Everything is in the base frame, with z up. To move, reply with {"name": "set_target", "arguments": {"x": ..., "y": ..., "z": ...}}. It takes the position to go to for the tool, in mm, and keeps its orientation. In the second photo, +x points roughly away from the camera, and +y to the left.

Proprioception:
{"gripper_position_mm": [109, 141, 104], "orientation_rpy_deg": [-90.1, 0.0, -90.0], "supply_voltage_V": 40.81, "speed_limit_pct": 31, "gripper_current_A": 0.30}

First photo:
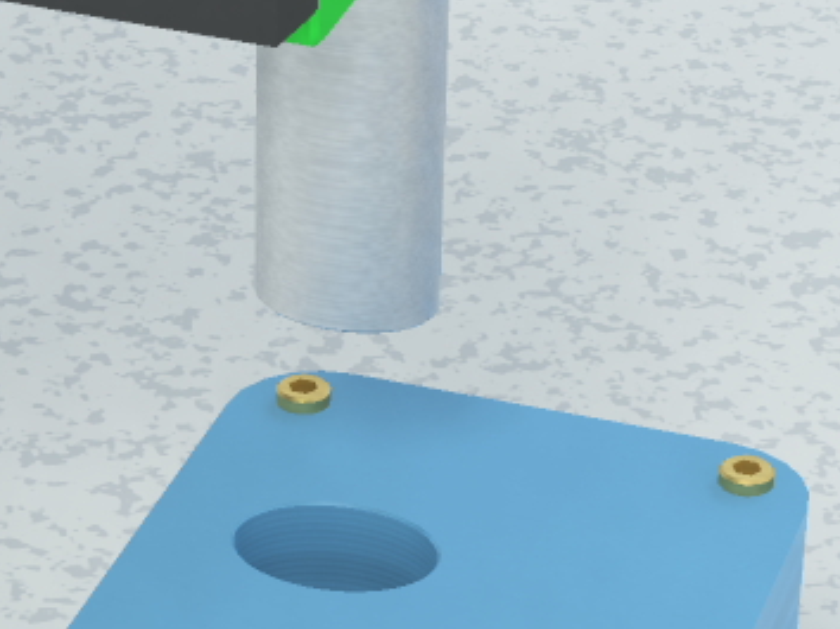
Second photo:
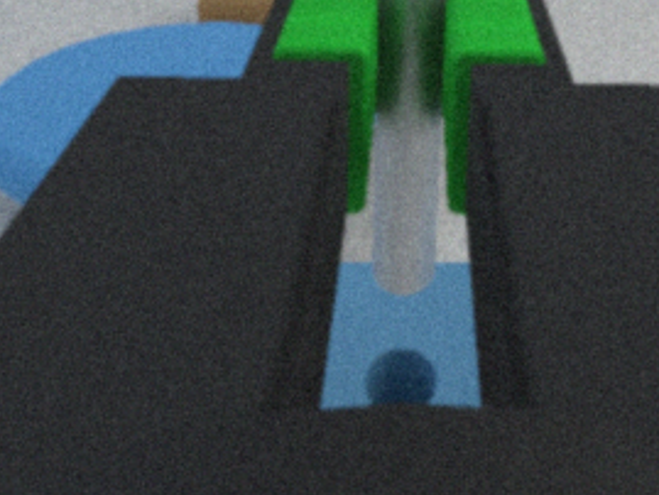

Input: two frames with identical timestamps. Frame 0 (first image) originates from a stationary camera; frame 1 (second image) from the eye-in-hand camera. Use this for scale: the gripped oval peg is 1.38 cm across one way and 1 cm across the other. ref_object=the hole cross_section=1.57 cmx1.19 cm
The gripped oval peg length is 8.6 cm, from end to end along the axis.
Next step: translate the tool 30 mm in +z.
{"name": "set_target", "arguments": {"x": 109, "y": 141, "z": 134}}

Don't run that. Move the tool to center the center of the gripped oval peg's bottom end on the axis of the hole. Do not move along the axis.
{"name": "set_target", "arguments": {"x": 109, "y": 141, "z": 104}}
